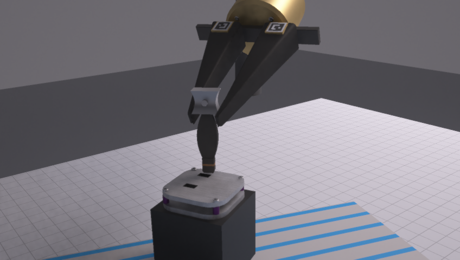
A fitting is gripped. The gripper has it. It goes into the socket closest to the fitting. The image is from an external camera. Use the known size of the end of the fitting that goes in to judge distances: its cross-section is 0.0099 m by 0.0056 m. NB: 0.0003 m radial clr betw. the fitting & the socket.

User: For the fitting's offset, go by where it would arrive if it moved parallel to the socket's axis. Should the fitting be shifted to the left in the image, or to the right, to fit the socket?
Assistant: It should be shifted to the left.
